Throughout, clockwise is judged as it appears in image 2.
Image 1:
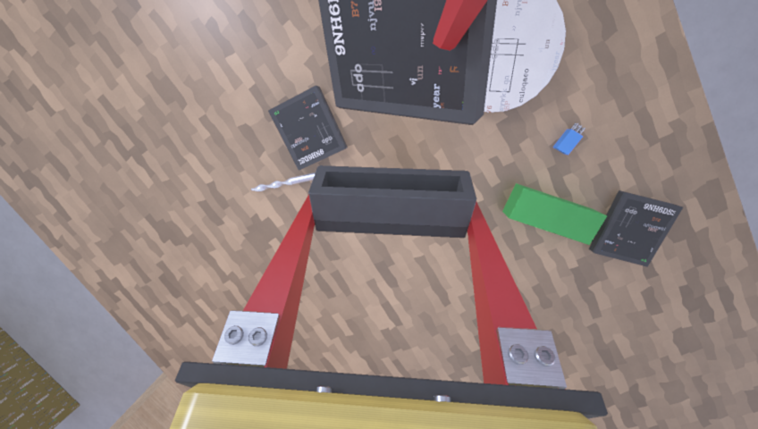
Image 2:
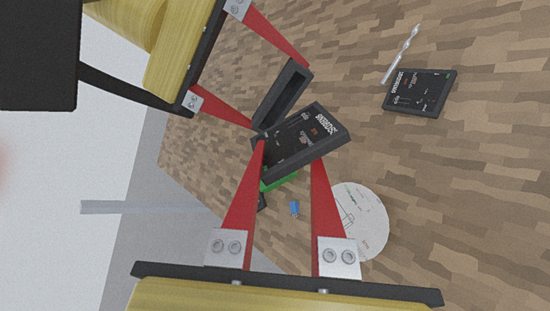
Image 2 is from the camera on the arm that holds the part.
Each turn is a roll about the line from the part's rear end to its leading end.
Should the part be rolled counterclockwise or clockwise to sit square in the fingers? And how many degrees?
clockwise, 28°
